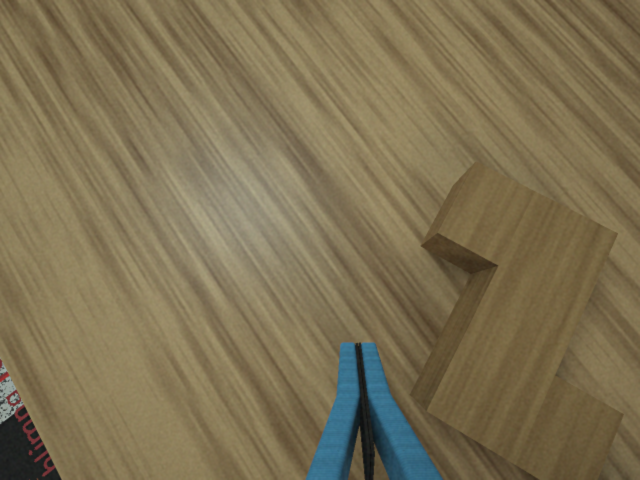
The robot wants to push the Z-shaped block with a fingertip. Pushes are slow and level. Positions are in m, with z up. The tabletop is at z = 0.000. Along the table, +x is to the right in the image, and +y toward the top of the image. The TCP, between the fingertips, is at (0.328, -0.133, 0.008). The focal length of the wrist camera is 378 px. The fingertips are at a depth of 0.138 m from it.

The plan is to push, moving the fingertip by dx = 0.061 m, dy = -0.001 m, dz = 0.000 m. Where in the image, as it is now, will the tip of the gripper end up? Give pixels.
(526, 362)

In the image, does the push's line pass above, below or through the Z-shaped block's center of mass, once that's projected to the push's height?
Below it

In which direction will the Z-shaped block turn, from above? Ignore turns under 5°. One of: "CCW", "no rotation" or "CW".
CCW

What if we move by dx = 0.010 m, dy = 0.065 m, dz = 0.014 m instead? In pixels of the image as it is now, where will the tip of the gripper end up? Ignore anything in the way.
(385, 175)

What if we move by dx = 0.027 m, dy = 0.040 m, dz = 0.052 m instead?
(478, 215)

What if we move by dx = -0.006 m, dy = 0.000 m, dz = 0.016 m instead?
(341, 364)
